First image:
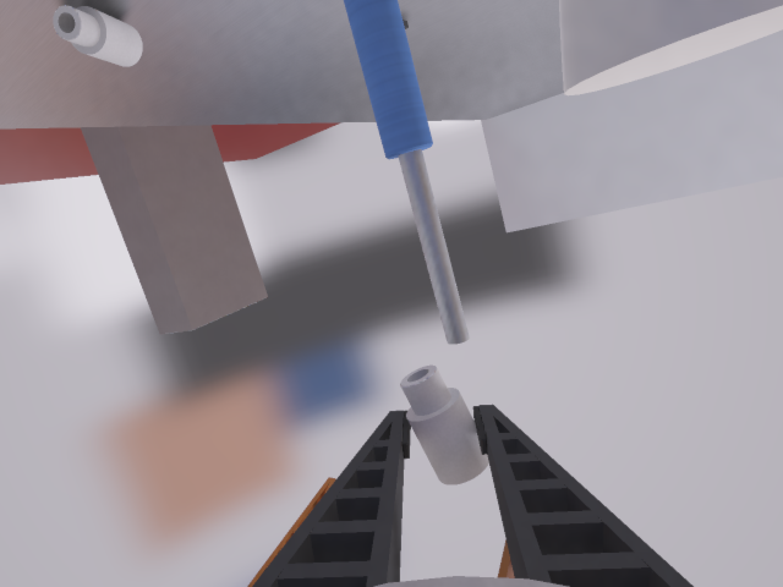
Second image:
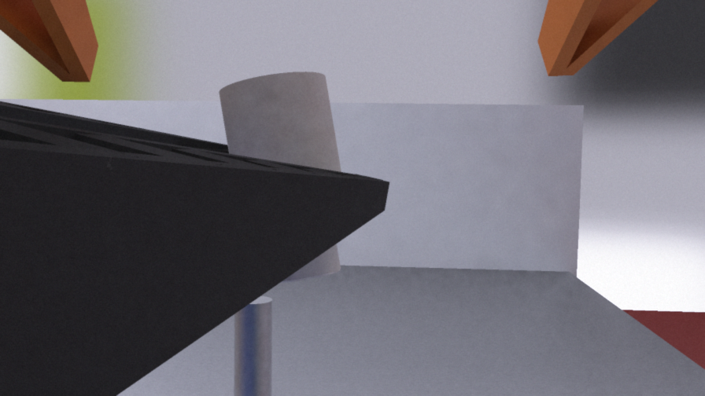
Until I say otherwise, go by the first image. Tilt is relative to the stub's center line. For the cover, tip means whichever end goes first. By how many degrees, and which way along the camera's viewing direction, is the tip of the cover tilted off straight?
2° away from the camera

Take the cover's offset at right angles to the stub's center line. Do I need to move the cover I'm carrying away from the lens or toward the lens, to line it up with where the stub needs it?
I need to move it away from the lens.

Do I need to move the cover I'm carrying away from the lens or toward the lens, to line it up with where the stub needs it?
I need to move it away from the lens.

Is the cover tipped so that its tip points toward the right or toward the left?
Its tip points toward the left.

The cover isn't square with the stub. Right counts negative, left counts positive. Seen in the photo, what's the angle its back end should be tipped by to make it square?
11°

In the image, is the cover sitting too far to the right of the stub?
No

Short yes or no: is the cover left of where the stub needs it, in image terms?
Yes

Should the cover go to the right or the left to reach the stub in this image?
The right
